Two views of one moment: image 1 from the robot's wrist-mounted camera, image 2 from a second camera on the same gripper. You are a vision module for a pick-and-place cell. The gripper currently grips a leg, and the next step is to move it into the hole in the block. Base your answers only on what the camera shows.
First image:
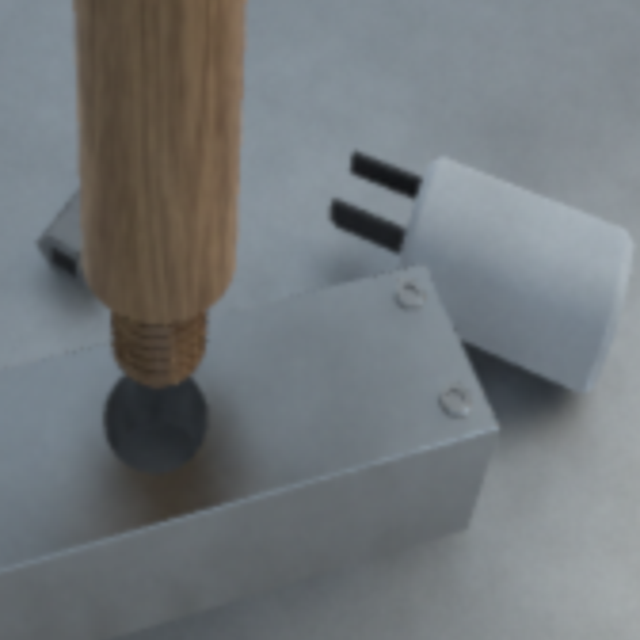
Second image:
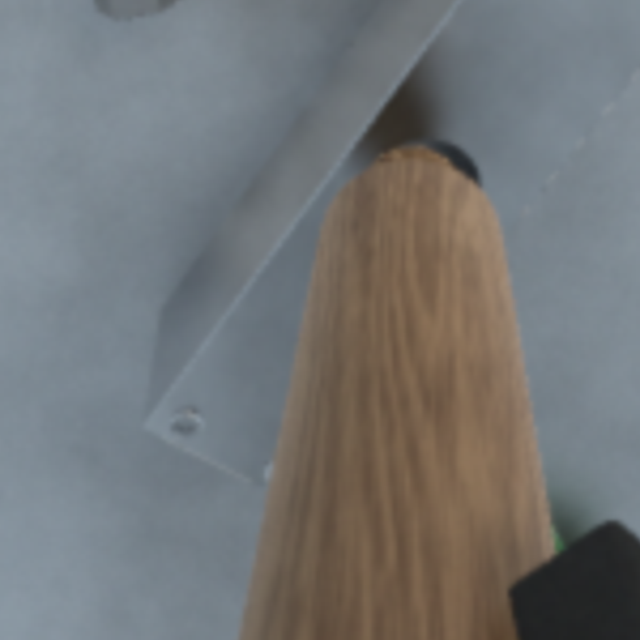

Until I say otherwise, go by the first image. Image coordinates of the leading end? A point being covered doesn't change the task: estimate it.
[159, 344]
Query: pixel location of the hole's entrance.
[155, 416]
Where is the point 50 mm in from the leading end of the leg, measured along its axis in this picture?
[159, 107]
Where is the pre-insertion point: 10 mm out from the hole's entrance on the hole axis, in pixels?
[155, 385]
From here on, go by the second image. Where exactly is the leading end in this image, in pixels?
[411, 195]
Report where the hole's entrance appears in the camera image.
[426, 189]
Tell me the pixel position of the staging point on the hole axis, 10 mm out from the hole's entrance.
[433, 219]
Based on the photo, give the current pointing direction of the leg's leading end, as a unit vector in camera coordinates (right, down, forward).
[0.06, -0.28, 0.96]
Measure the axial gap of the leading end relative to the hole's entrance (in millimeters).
11 mm
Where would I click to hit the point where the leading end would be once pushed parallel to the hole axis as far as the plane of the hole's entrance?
[404, 162]
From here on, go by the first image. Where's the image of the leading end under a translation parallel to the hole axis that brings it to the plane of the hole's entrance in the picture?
[159, 379]
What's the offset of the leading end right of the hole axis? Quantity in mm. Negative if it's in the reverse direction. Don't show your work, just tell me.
1
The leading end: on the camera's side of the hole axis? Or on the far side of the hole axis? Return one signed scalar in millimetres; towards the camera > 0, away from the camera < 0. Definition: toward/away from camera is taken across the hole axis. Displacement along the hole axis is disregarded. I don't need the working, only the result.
-6
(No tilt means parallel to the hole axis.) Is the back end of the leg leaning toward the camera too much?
No
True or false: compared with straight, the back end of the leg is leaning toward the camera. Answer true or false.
false
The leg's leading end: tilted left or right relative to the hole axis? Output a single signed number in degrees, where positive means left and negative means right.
1
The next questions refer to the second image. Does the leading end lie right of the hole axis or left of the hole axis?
Left
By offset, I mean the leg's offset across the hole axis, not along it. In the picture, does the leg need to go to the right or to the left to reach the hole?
It needs to go to the right.
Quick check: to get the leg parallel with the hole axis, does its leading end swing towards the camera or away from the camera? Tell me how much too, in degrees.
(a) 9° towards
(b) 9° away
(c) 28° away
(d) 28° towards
a
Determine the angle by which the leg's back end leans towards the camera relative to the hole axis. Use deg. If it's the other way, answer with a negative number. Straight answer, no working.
9
